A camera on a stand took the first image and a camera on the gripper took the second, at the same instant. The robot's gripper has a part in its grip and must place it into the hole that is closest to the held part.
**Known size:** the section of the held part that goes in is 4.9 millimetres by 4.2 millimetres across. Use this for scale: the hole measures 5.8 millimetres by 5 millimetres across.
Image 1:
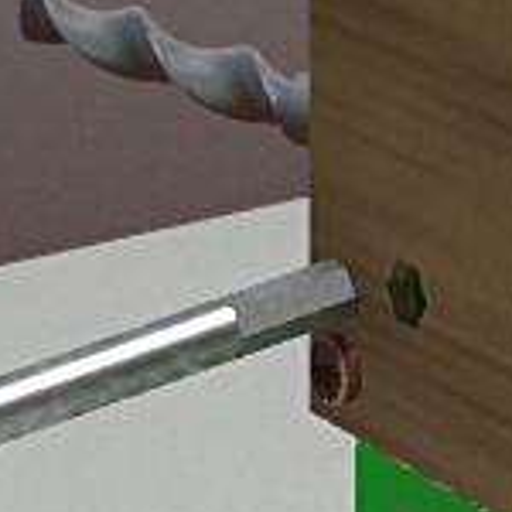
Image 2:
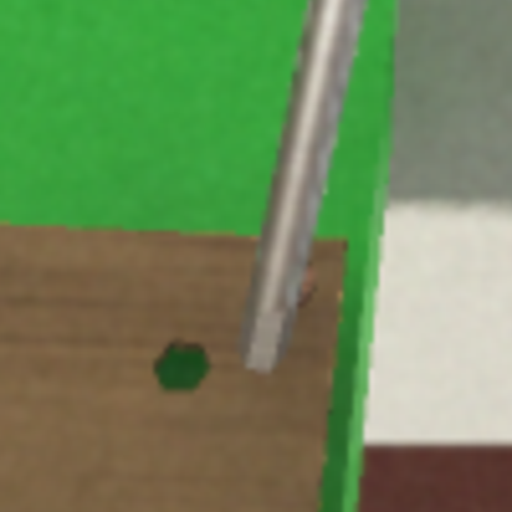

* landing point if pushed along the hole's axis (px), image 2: (261, 356)
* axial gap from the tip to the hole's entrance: 0.7 mm
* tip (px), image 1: (347, 285)
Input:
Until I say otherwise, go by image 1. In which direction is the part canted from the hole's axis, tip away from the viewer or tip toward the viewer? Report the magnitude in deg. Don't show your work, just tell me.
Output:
toward, 11.5 deg
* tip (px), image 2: (261, 353)
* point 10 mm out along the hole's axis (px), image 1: (292, 316)
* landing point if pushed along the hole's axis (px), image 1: (354, 284)
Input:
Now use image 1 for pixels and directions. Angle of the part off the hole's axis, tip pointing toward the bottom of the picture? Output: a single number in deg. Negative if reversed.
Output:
-8.5
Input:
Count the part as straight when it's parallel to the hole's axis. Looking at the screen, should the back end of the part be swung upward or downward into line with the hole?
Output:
upward
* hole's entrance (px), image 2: (181, 366)
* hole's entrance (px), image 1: (406, 294)
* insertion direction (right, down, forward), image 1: [0.82, -0.17, 0.55]
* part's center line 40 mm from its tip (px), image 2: (321, 72)
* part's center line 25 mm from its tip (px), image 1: (48, 392)
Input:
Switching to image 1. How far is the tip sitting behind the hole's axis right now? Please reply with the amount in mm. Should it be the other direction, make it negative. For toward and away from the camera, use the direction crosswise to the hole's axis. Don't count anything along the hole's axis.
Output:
7.5
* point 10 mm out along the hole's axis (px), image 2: (175, 322)
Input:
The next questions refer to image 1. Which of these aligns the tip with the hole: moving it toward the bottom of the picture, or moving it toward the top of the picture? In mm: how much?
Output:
down, 1.5 mm
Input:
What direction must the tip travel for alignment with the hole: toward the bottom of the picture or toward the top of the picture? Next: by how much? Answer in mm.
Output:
down, 1.5 mm
